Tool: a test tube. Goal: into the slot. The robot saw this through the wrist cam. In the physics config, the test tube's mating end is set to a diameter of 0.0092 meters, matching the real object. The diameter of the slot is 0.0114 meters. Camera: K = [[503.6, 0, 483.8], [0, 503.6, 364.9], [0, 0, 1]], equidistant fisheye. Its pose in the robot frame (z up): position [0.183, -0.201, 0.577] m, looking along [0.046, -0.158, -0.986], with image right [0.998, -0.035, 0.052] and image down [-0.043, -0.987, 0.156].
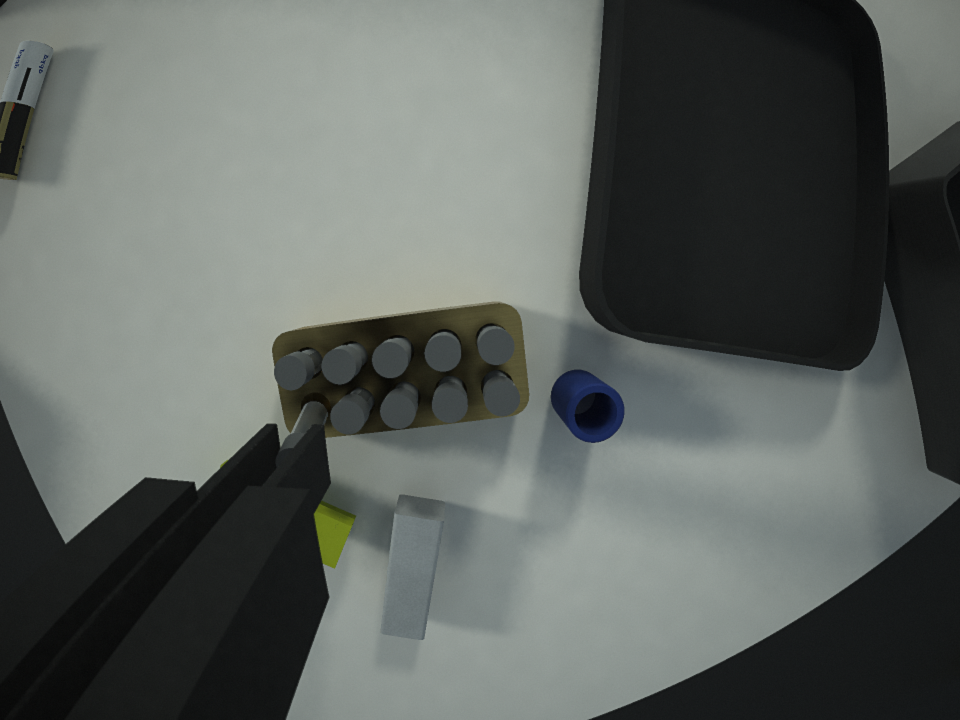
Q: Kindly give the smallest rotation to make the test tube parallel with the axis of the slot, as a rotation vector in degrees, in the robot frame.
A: [-11, -3, 0]
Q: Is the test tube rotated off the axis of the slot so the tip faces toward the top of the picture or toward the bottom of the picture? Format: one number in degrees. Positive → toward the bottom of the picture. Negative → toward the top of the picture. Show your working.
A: Tip at (315, 412)
10 mm back along its center line: (309, 424)
If it were straight, that would be at (307, 419)
The difference has a component of 5.7 px toward the bottom of the picture
At about 2.9 px/mm, that's 5.7 / 2.9 = 2.0 mm
Its rear end leans asin(2.0 / 10) = 12° that way, so its tip points toward the top of the picture
=> -12
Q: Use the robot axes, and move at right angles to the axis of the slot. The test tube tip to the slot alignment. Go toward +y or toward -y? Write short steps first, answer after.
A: Move to the right ≈ -0.3 mm, along [1.00, -0.03, 0.00]
Move toward the bottom of the picture ≈ -1.0 mm, along [-0.03, -1.00, 0.00]
y: -0.3 × -0.03 + -1.0 × -1.0 = 1.0 mm
=> +y
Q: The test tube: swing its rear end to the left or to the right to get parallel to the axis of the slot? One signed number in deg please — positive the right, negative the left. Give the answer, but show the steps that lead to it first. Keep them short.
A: Tip at (315, 412)
10 mm back along its center line: (309, 424)
If it were straight, that would be at (307, 419)
The difference has a component of 1.9 px to the right
At about 2.82 px/mm, that's 1.9 / 2.82 = 0.7 mm
Its rear end leans asin(0.7 / 10) = 4° that way, so its tip points to the left
=> -4
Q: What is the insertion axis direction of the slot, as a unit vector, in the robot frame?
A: [0.00, 0.00, -1.00]
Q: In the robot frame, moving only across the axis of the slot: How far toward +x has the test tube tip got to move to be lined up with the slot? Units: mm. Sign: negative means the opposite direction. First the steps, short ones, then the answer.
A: Move to the right ≈ -0.3 mm, along [1.00, -0.03, 0.00]
Move toward the bottom of the picture ≈ -1.0 mm, along [-0.03, -1.00, 0.00]
x: -0.3 × 1.0 + -1.0 × -0.03 = -0.3 mm
=> -0.3
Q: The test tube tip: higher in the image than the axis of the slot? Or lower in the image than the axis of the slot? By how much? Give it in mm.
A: 1.0 mm lower
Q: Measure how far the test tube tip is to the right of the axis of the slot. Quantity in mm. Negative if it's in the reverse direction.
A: 0.3
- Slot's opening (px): (315, 408)
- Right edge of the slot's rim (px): (331, 408)
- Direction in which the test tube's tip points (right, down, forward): [-0.12, -0.35, 0.93]
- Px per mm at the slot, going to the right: 2.7
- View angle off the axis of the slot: 21°
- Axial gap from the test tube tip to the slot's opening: 2.0 mm
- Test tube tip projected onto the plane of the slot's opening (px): (316, 410)
